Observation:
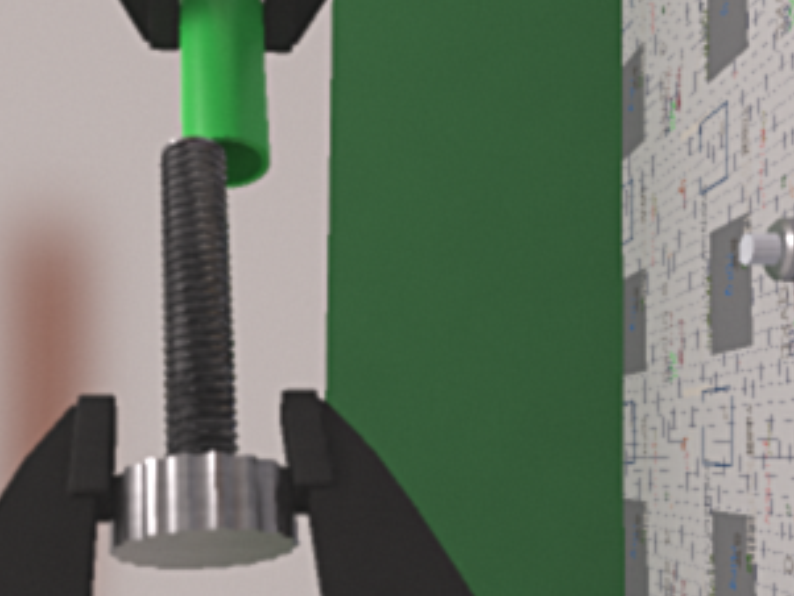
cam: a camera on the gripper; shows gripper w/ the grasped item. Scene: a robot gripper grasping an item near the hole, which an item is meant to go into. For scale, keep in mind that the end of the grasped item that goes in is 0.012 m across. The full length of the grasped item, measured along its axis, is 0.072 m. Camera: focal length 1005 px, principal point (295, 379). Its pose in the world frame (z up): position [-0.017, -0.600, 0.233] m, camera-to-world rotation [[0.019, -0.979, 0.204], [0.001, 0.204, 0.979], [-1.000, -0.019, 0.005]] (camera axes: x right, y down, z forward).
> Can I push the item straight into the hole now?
Not yet. Shift the item 6 mm right and 3 mm farther from the camera. Then push it straight in.
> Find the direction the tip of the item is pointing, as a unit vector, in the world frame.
[0.98, 0.18, 0.08]
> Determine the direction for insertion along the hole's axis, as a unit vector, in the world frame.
[0.98, 0.19, 0.07]
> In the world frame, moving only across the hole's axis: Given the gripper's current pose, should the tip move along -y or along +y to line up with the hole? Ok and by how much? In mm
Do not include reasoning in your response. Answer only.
4 mm +y
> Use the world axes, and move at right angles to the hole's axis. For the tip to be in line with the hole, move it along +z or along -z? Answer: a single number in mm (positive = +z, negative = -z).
-6
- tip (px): (192, 153)
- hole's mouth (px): (226, 163)
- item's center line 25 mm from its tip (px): (196, 277)
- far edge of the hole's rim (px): (226, 184)
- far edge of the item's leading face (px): (193, 171)
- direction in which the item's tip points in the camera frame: [-0.06, -0.93, 0.37]
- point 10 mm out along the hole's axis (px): (228, 210)
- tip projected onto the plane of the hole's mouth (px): (192, 152)
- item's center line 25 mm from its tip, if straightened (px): (195, 275)
